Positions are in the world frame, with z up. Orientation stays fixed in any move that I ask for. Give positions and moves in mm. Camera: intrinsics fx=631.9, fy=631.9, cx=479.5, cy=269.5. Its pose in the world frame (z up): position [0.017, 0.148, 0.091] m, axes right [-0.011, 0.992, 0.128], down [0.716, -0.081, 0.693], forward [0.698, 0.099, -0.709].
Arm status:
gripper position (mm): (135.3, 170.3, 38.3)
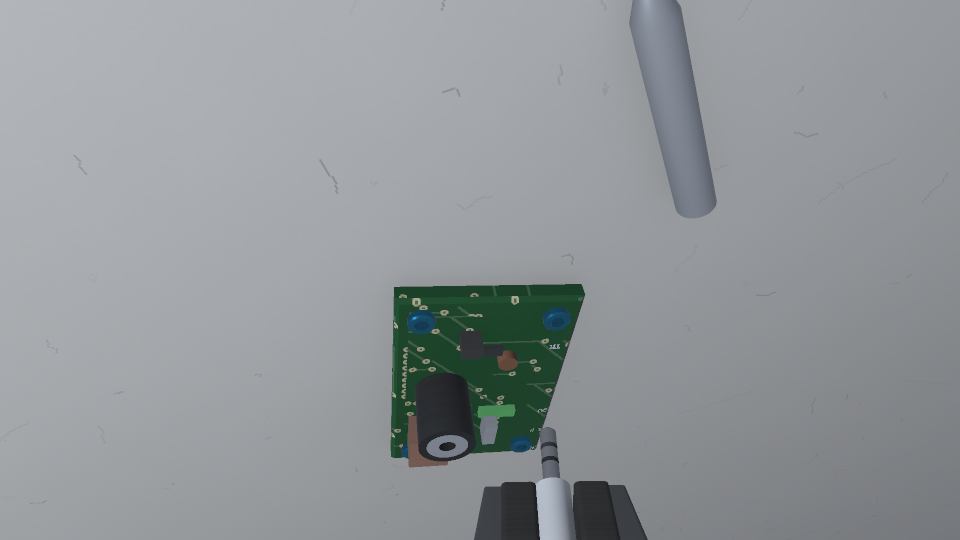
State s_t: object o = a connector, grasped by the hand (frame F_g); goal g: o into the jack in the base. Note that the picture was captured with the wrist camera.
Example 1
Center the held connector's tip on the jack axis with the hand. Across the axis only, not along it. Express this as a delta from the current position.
(2.7, -21.7, 0.0)
